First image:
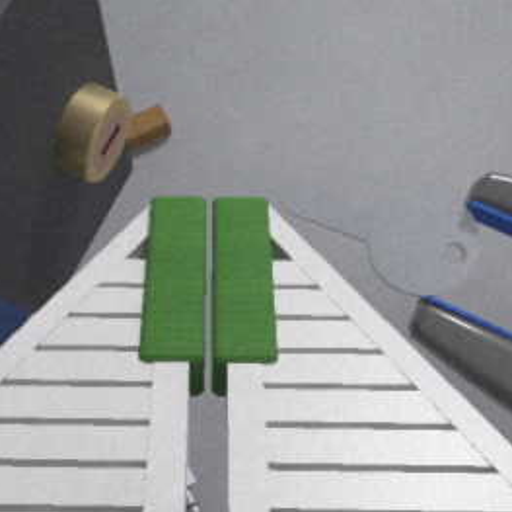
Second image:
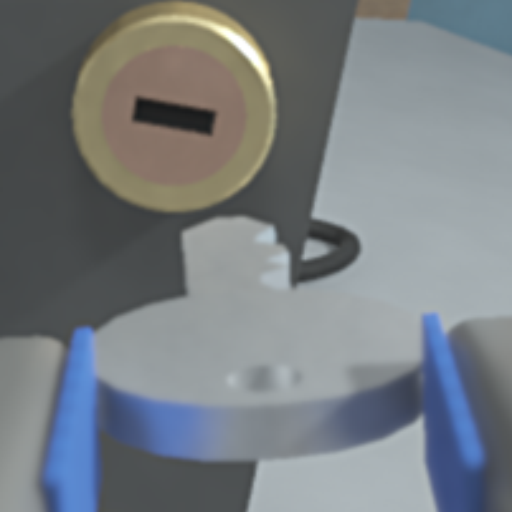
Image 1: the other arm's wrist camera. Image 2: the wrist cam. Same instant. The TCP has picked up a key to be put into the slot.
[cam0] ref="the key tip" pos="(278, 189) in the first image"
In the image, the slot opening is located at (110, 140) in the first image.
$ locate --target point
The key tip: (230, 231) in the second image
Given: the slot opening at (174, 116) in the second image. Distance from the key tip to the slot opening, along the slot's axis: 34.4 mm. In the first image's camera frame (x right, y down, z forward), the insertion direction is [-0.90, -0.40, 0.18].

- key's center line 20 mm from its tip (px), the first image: (378, 226)
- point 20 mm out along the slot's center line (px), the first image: (201, 179)
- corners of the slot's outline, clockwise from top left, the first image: (118, 122), (119, 129), (102, 158), (100, 152)
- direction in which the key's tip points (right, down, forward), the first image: [-0.91, -0.37, 0.19]
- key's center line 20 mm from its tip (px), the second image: (248, 320)
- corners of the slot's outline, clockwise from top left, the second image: (135, 95), (217, 110), (212, 136), (131, 121)
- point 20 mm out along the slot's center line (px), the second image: (173, 175)
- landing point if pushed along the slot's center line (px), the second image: (220, 117)
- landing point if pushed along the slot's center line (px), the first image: (119, 122)
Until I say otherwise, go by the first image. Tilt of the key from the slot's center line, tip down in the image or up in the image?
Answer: down
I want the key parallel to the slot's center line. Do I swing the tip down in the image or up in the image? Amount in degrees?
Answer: 2° up
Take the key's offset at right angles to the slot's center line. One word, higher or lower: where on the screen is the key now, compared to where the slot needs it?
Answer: higher
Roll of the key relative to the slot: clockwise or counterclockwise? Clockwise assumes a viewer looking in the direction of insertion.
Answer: counterclockwise
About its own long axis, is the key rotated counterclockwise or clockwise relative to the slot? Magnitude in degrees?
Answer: 14° counterclockwise
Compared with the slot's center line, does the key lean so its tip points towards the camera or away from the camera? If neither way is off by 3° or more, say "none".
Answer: none
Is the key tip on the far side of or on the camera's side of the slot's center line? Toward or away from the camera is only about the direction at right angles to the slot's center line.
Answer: far side
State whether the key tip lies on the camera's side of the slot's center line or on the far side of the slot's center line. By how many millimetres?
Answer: 1.2 mm to the far side
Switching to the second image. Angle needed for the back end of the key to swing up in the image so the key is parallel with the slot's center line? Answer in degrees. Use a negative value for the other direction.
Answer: -1
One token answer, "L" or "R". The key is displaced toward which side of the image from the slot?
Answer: R
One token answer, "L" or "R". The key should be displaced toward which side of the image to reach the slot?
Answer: L
